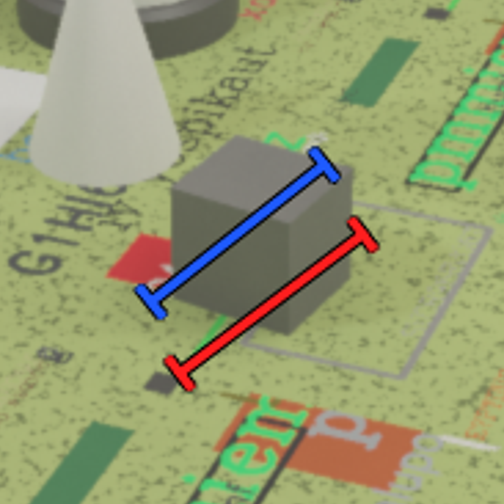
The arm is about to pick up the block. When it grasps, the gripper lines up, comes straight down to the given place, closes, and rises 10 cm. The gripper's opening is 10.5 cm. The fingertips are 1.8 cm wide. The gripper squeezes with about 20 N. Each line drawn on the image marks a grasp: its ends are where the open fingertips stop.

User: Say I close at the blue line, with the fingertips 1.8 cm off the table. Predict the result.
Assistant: It's held firmly, and lifts cleanly.
